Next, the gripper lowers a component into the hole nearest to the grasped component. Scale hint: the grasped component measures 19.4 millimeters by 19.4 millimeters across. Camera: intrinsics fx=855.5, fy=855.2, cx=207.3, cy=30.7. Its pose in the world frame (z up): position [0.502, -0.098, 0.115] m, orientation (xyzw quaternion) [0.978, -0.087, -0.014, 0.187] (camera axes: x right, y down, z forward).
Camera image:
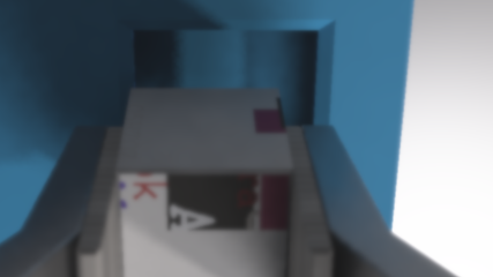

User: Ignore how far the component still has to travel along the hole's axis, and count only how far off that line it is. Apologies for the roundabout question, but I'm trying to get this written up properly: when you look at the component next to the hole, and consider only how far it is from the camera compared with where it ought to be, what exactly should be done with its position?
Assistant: Move it closer to the camera

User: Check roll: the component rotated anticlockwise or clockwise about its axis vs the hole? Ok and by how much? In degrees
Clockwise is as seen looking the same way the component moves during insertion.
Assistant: 0°

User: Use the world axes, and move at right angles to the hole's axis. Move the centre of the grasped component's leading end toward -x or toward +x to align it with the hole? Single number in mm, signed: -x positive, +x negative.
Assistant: -3.5

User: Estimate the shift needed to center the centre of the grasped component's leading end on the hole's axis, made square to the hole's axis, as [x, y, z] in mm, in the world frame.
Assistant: [3.5, 4.0, 0.0]

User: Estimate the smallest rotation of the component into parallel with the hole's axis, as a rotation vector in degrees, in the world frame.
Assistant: [0, 0, 0]

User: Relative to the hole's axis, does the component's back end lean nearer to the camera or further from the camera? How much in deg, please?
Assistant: 0°

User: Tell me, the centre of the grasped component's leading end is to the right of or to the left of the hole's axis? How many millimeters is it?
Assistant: 2.9 mm left

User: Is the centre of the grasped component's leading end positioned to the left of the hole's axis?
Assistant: Yes

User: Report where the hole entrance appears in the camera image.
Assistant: (225, 117)

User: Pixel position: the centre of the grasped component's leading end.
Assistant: (204, 151)

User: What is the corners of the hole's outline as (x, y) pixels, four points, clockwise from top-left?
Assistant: (131, 33), (320, 33), (311, 195), (137, 195)

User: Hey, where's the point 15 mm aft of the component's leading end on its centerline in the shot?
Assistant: (204, 213)

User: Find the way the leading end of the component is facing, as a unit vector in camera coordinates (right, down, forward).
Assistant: [0.00, -0.37, 0.93]

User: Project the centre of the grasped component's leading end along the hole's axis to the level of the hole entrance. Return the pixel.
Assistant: (204, 146)

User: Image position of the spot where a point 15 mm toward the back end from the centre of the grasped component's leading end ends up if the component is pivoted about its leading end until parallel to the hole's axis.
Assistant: (204, 213)
